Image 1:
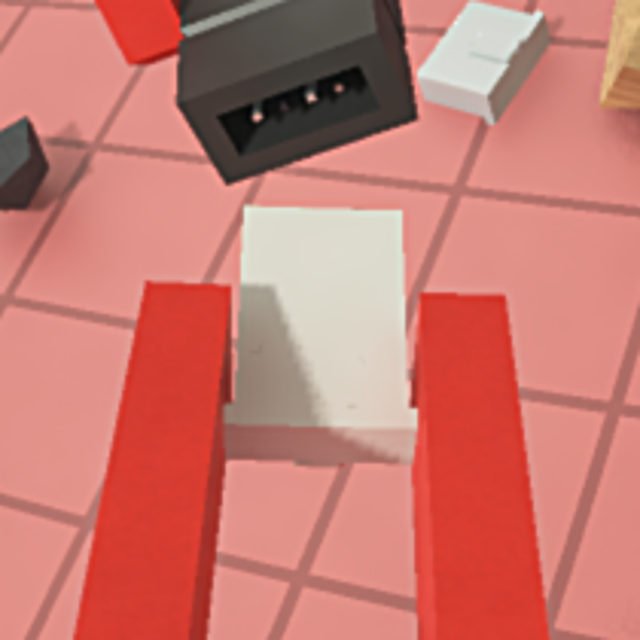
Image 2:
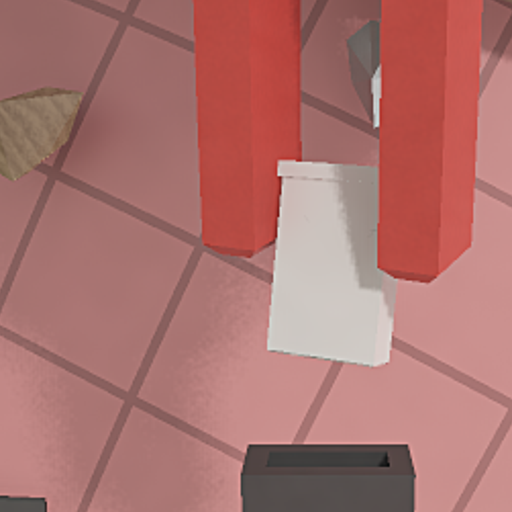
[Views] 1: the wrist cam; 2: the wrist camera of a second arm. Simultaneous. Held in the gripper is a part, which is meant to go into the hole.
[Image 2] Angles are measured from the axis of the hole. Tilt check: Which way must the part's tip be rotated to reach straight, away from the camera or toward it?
The tip must be rotated 5° away from the camera.
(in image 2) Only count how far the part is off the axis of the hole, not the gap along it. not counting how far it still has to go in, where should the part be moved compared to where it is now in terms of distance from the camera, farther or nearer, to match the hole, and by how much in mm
nearer, 4.5 mm
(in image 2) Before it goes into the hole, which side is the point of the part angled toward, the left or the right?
It's angled toward the left.
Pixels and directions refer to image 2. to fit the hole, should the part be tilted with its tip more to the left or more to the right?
right
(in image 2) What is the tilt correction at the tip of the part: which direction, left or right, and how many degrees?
Right, 6°
